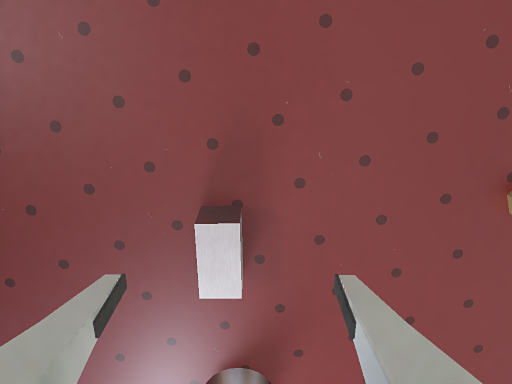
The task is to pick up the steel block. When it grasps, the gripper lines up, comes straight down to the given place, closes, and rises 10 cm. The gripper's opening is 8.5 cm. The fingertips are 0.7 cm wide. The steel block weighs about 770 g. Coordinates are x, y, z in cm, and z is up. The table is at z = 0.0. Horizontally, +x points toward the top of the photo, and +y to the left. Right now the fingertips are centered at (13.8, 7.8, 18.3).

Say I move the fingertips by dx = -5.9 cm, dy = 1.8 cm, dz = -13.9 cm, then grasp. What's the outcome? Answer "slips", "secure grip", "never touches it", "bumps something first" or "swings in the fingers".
never touches it

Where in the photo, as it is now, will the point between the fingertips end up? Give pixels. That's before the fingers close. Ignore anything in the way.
(220, 249)

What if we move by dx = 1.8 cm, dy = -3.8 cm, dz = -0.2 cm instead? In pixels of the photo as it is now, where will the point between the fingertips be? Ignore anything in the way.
(324, 238)

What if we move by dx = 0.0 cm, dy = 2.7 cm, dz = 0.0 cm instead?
(164, 280)

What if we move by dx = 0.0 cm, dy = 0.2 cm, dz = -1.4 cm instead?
(227, 263)

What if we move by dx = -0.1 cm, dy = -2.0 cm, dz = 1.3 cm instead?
(281, 302)
